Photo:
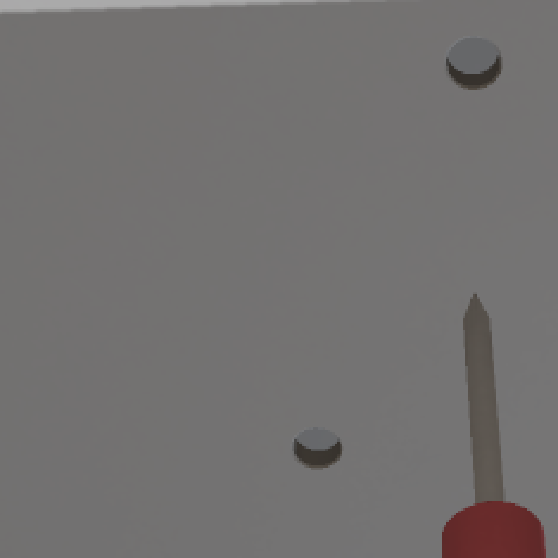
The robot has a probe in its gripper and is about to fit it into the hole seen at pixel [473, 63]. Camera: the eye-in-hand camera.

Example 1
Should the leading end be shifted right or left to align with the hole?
Right
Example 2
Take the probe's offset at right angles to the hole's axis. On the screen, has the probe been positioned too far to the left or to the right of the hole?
It has been positioned too far to the left.
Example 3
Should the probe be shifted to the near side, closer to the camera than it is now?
Yes
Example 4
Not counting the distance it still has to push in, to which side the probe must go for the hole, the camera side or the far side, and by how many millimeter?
To the camera side, 15.7 mm.
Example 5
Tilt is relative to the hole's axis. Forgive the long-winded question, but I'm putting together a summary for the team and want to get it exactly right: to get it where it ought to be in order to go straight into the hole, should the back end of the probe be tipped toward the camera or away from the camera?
Toward
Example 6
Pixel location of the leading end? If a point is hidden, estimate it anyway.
x=474, y=295
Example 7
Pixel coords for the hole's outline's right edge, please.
x=499, y=61
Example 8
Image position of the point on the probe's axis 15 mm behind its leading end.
x=485, y=438
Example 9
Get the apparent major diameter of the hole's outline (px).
53
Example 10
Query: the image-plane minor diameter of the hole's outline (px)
49
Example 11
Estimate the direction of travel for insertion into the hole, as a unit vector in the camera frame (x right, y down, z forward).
[-0.07, -0.58, 0.81]
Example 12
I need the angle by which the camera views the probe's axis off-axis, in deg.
39.6
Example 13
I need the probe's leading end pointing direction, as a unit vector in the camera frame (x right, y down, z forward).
[-0.09, -0.69, 0.72]
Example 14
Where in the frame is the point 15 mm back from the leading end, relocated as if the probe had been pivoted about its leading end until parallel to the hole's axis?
x=481, y=412
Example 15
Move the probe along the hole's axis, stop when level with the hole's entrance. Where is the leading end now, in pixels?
x=472, y=259
